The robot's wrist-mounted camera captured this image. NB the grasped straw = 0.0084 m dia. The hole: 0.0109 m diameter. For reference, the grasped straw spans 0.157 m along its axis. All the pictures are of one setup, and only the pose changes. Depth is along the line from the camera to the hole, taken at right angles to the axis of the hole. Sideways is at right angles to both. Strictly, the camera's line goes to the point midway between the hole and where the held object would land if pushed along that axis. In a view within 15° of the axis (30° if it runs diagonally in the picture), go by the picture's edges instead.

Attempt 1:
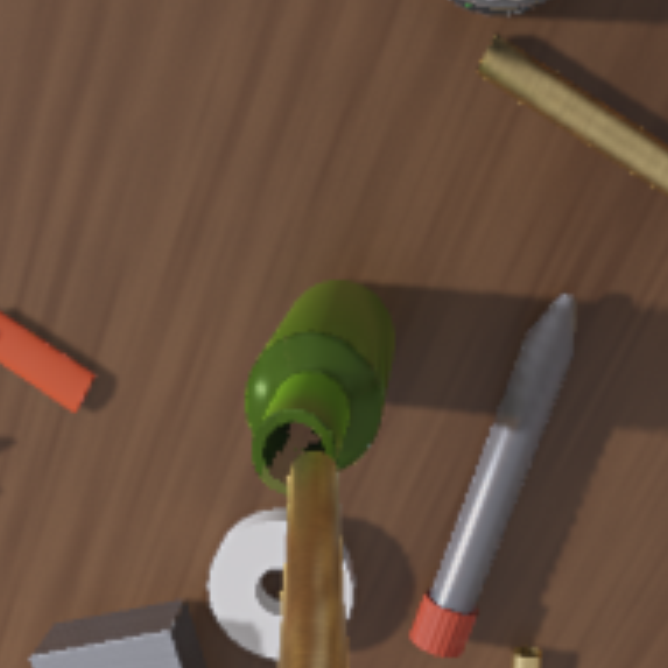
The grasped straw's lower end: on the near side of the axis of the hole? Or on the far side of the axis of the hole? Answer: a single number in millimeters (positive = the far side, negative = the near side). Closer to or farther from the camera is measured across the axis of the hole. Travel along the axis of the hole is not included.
0
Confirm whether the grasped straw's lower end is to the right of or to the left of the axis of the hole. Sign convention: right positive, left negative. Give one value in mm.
4

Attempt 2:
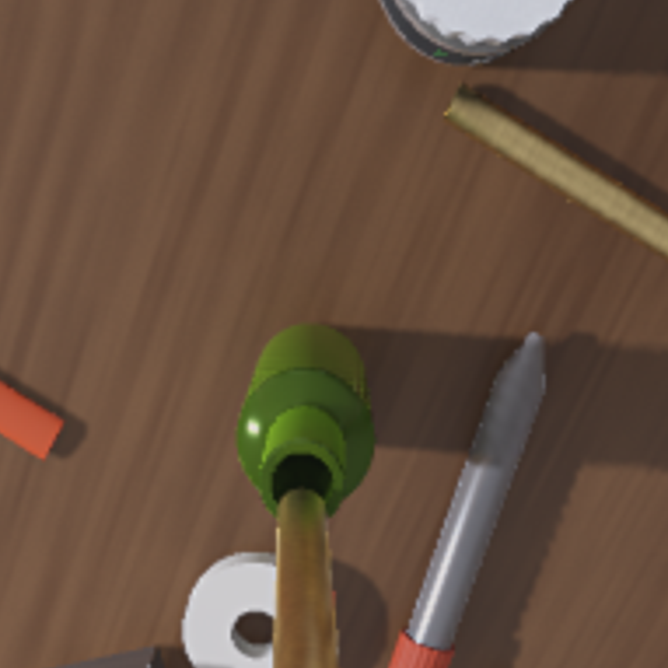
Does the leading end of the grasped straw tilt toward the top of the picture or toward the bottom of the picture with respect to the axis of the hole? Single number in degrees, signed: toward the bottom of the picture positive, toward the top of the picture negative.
-1.1
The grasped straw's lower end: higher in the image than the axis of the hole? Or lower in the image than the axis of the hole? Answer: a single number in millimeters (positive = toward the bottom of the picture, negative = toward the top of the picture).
4
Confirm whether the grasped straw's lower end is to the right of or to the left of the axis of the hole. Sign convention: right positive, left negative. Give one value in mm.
0

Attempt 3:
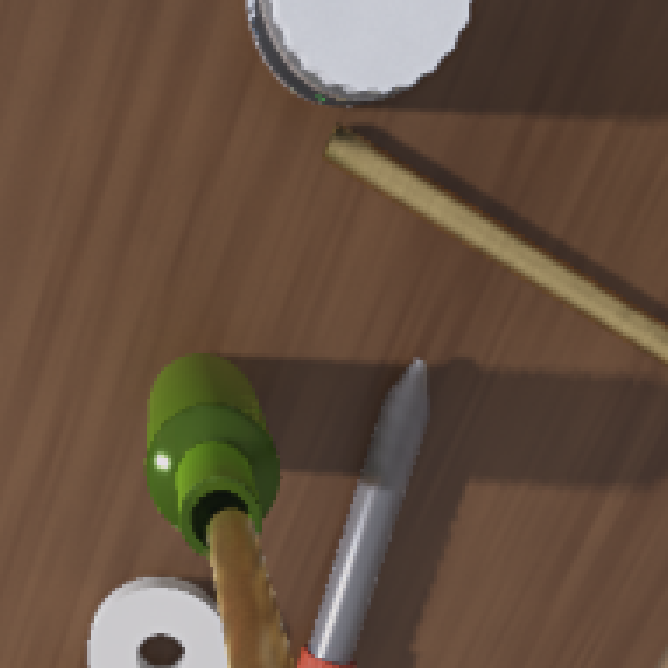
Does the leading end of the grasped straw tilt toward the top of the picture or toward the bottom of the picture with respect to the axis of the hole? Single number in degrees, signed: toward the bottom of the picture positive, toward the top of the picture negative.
0.3
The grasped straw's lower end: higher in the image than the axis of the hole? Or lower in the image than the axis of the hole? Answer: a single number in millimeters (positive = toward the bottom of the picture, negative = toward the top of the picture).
0
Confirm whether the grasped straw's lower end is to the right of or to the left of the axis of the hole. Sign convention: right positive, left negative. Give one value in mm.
1

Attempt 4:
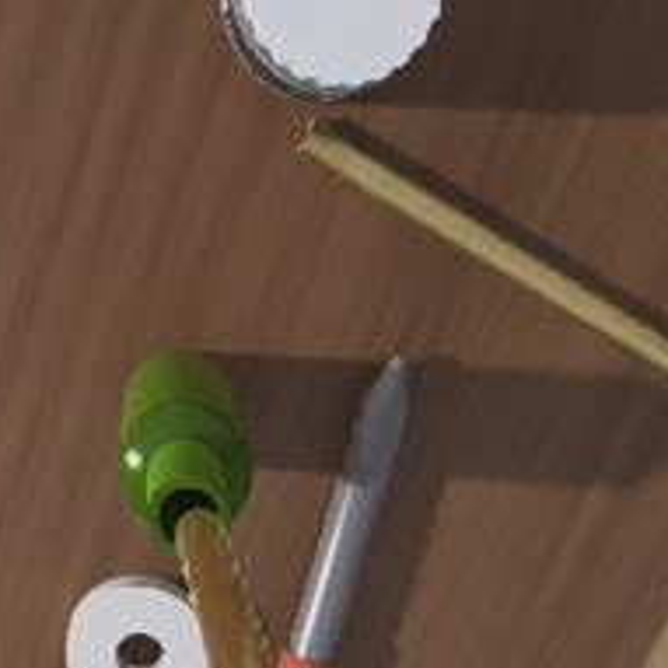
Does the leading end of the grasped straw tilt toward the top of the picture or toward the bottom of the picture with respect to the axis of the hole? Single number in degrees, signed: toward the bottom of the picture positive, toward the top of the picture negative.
0.2
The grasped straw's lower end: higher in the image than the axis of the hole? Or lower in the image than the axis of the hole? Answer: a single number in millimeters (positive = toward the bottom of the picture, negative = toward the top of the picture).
1
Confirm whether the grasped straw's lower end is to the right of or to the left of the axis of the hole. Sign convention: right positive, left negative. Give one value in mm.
2

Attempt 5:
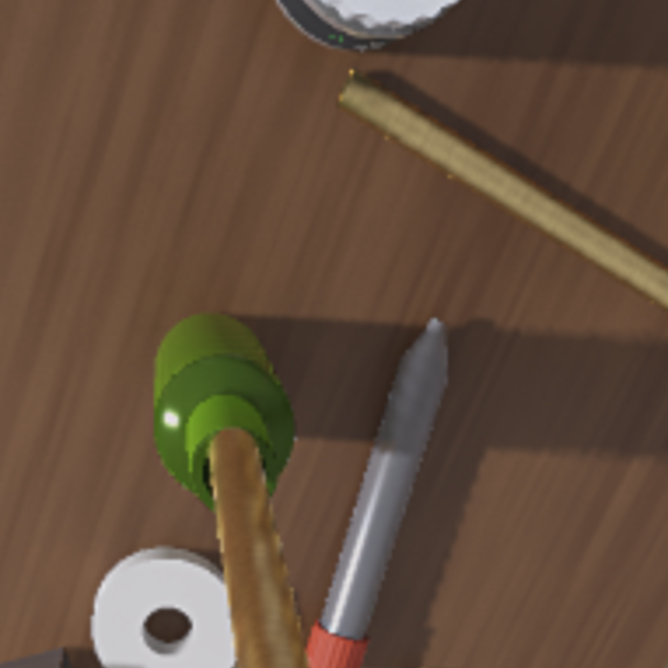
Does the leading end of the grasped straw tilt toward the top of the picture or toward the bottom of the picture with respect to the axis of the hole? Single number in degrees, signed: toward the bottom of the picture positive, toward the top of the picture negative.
-5.3
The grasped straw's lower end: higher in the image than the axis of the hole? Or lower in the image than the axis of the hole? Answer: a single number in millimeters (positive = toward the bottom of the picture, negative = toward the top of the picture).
-3
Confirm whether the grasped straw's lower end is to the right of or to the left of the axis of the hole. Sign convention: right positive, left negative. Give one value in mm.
0

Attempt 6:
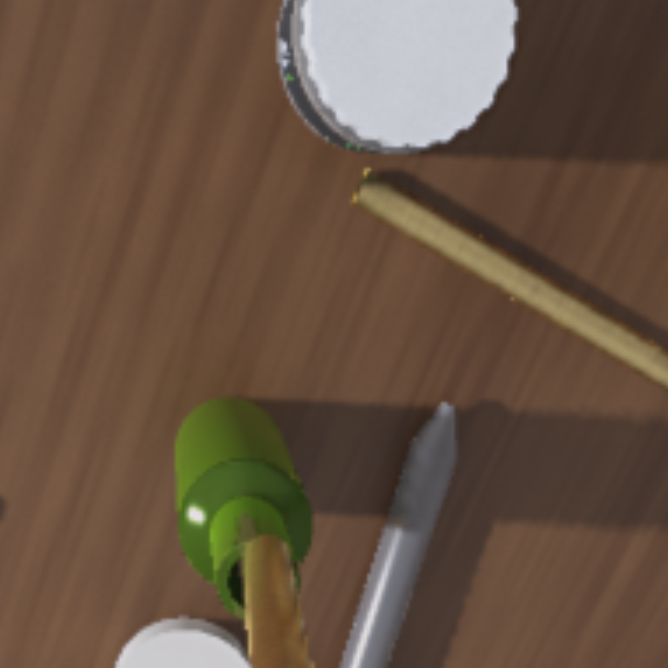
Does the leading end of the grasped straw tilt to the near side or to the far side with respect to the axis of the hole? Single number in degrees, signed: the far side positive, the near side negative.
2.6
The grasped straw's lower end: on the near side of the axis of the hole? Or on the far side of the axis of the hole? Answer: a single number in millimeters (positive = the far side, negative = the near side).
-4
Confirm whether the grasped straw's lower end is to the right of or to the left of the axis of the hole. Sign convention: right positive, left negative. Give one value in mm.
2

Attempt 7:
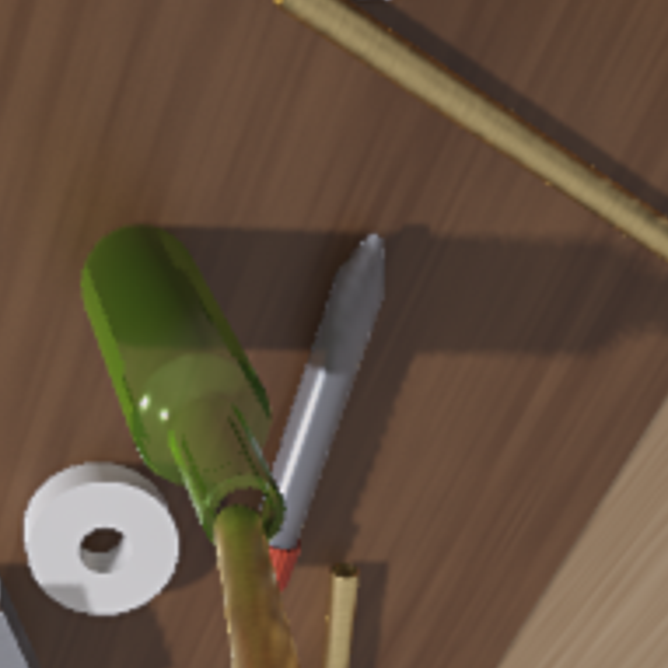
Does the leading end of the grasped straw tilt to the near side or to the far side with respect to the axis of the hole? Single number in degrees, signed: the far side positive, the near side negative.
17.4
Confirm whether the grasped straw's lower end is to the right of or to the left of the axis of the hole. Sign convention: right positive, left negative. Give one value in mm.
-2

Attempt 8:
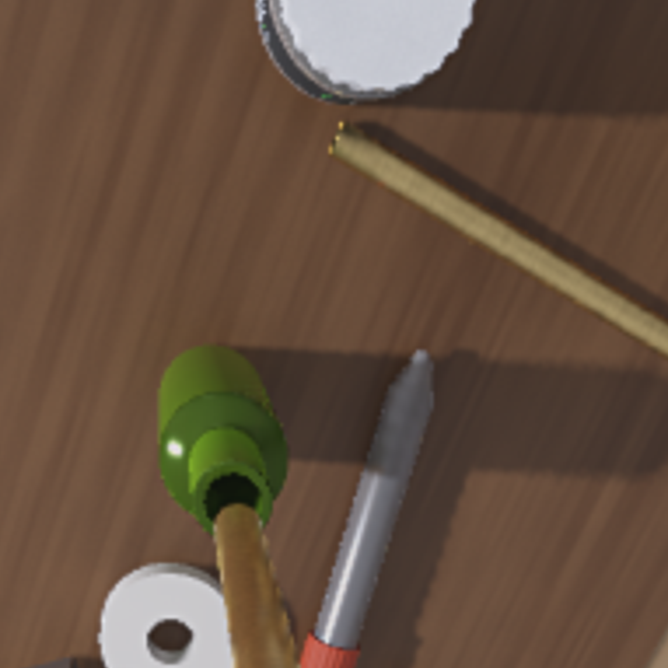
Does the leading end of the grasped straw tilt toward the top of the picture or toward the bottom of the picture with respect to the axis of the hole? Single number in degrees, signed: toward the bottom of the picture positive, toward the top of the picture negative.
0.0
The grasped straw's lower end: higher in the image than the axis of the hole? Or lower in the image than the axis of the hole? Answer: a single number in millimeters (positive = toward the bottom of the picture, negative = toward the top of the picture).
0
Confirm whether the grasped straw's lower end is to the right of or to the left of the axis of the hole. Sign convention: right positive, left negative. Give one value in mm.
0
